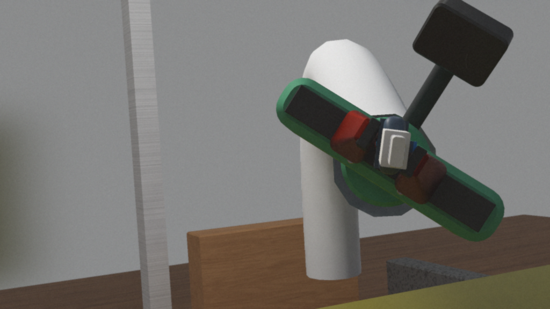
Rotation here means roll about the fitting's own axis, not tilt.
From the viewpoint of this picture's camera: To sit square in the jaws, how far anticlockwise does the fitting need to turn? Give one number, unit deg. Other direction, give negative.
-24.8
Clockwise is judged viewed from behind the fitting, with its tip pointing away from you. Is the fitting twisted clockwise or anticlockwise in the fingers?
clockwise
